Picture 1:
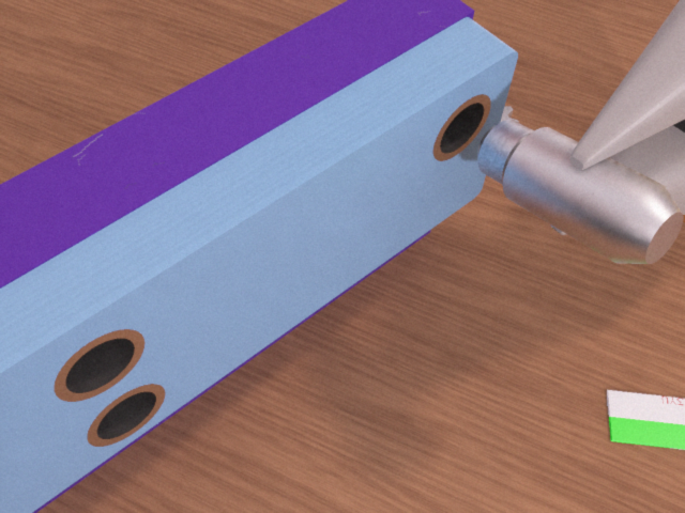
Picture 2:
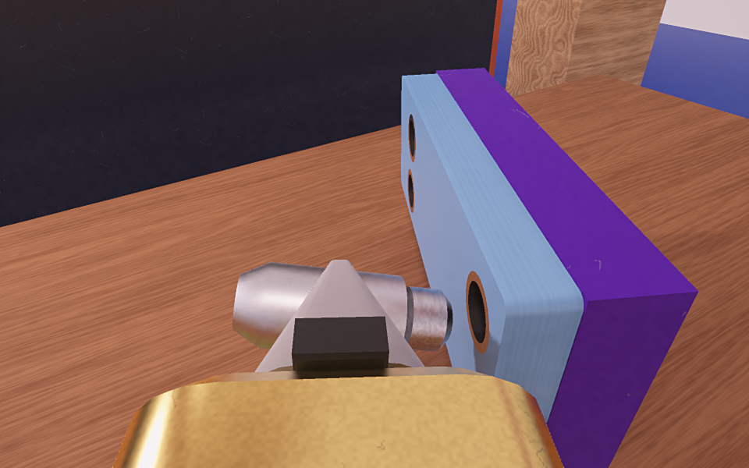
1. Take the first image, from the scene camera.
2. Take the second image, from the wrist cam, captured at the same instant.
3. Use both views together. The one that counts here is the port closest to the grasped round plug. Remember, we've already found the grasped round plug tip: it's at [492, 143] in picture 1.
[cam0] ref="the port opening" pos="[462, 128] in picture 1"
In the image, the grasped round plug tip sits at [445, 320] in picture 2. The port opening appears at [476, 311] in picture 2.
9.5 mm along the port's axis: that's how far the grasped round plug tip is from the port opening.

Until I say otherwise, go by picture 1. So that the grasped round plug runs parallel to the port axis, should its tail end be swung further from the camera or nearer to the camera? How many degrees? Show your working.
If it were straight, the grasped round plug would be seen about 68° from end-on
It's seen about 58° from end-on
Its tail end leans 68 - 58 = 10° nearer to the camera, so its leading end points further from the camera
So: Further, 10 deg

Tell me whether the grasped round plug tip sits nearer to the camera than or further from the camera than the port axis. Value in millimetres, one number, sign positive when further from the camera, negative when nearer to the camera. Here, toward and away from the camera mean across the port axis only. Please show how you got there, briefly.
Picture 1: leading end at [492, 143], port at [462, 128]
Picture 2: leading end at [445, 320], port at [476, 311]
Let g be the gap along the axis, d the offset away from picture 1's camera, and s the offset downward in picture 1
s ≈ -2.0 mm
In picture 1 it looks 9.3 mm out along the axis: 0.91 g + 0.41 d = 9.3
In picture 2 it looks 1.7 mm across the axis (down is positive): 0.99 d - 0.14 s = 1.7
Solving: g = 9.6 mm, d = 1.4 mm
So: 1.4

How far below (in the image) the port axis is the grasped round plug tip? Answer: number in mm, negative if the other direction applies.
-2.0

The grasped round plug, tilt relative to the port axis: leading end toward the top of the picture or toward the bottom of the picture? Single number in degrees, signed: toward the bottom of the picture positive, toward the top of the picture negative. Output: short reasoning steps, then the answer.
Leading end at [492, 143]
50 mm back along its center line: [644, 227]
If it were straight, that would be at [634, 257]
The difference has a component of 29.3 px toward the top of the picture
At about 4.14 px/mm, that's 29.3 / 4.14 = 7.1 mm
Its tail end leans asin(7.1 / 50) = 8° that way, so its leading end points toward the bottom of the picture
So: 8
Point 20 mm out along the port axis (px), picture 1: [513, 170]
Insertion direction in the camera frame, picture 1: [-0.65, -0.64, 0.41]
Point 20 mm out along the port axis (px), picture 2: [405, 317]
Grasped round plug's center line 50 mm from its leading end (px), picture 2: [259, 303]
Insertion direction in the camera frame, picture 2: [1.00, -0.07, 0.05]
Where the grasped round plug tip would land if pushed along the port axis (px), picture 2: [479, 317]
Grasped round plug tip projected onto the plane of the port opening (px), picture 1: [468, 124]
